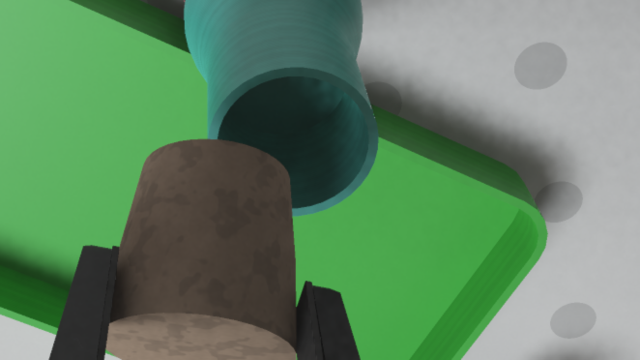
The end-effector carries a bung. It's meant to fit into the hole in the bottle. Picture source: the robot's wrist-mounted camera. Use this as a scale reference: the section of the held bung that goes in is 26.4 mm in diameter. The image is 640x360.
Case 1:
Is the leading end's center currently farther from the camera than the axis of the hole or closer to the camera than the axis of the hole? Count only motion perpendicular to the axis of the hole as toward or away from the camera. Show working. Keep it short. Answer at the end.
Leading end at [216, 176], hole at [292, 144]
Gap along the axis ≈ 18.0 mm
Pushed straight in, it lands at [215, 122]
Its miss has a component of 29.1 px closer to the camera
Scale that way ≈ 5.03 px/mm
Offset = 29.1 / 5.03 = 5.8 mm
Final answer: Closer
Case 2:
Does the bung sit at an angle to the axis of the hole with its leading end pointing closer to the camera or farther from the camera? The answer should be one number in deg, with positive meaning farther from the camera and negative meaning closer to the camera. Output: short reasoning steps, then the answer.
Leading end at [216, 176]
20 mm back along its center line: [203, 297]
If it were straight, that would be at [217, 252]
The difference has a component of 55.8 px farther from the camera
At about 5.72 px/mm, that's 55.8 / 5.72 = 9.8 mm
Its rear end leans asin(9.8 / 20) = 29° that way, so its leading end points closer to the camera
Final answer: -29
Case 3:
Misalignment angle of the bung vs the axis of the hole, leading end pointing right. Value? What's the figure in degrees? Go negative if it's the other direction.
9
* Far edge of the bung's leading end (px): [227, 210]
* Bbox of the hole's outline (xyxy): [217, 76, 368, 208]
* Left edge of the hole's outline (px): [217, 151]
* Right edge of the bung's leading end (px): [289, 180]
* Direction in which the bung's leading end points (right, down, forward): [0.10, -0.84, 0.54]
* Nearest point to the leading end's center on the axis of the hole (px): [301, 200]
